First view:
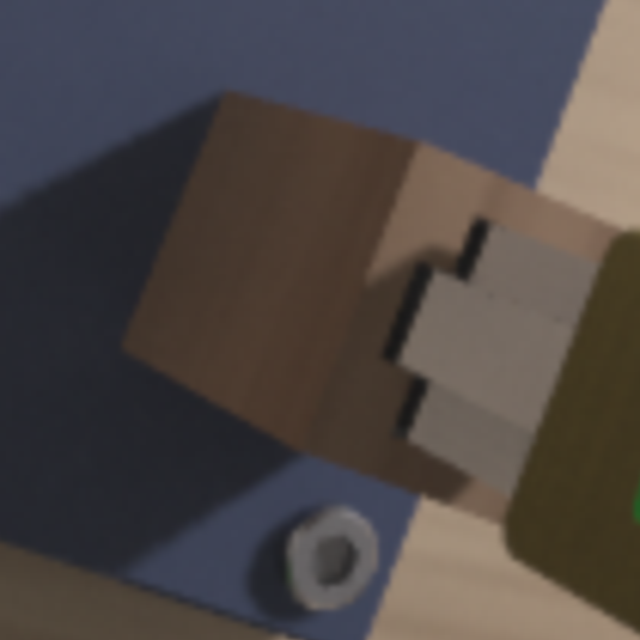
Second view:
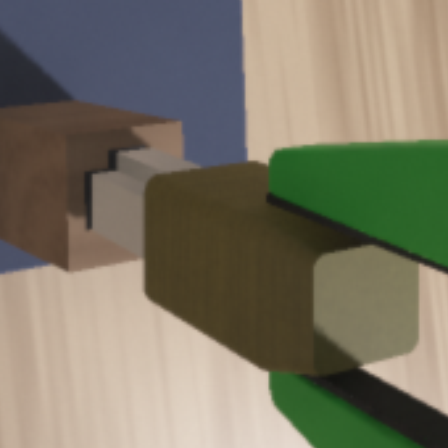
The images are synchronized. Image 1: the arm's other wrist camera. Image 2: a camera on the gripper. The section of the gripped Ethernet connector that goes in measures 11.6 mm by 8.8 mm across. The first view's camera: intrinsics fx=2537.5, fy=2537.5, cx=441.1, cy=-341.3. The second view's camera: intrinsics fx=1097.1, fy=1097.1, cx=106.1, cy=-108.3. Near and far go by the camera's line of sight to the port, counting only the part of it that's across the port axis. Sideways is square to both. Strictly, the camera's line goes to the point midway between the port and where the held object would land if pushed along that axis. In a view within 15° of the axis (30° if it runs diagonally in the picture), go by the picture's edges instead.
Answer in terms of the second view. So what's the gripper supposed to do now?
Swing the gripped Ethernet connector's back end 3.9° toward the top of the picture, pivoting on its tip. Then guide it straight in.
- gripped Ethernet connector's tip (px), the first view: [498, 349]
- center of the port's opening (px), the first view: [487, 344]
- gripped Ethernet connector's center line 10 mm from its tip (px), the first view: [601, 397]
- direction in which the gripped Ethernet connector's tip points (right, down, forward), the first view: [-0.48, 0.00, 0.88]
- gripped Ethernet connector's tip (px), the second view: [133, 195]
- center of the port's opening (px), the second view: [127, 194]
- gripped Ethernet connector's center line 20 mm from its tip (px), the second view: [230, 240]
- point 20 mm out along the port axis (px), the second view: [225, 226]
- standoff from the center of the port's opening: 1.5 mm
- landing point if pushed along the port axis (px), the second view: [127, 193]
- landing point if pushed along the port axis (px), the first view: [485, 343]
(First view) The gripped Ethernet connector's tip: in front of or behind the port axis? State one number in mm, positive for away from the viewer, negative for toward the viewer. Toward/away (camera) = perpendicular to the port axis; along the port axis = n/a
-0.1
